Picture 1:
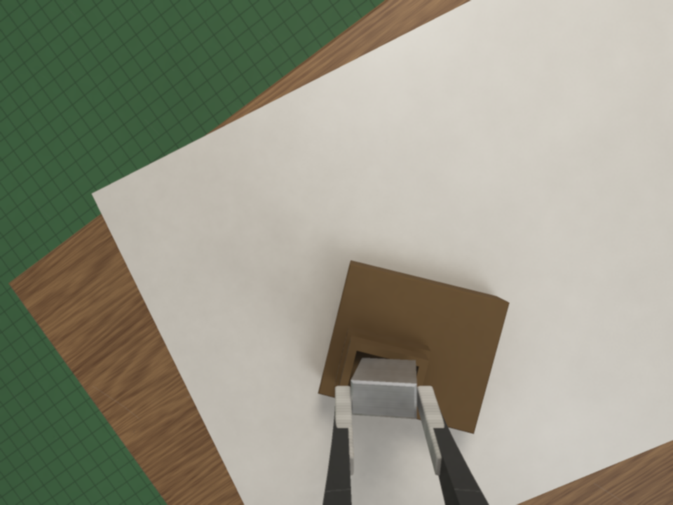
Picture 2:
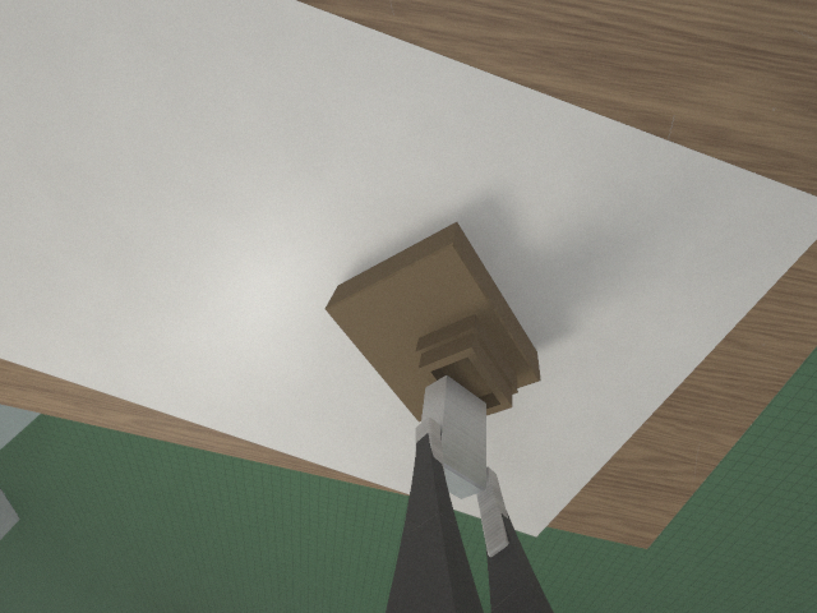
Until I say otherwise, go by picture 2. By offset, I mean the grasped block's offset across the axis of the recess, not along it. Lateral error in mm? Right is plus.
-4 mm

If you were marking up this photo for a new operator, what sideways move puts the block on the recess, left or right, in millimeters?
Right, 4 mm

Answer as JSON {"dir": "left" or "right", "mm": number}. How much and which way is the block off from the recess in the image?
{"dir": "left", "mm": 4}

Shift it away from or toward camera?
Toward

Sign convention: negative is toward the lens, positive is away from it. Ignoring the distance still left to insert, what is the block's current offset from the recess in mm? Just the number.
1

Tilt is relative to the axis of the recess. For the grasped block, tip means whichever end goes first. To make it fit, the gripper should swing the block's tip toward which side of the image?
Right

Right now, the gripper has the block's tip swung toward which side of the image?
Left

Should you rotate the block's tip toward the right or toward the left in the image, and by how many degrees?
Toward the right, 2°

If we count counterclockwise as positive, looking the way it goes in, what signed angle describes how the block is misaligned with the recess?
14°

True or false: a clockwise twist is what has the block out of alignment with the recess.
False

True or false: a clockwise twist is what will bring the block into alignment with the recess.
True

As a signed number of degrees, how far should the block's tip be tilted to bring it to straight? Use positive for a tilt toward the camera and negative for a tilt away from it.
-8°

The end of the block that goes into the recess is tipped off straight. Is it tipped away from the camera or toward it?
toward

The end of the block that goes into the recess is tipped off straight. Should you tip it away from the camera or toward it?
away
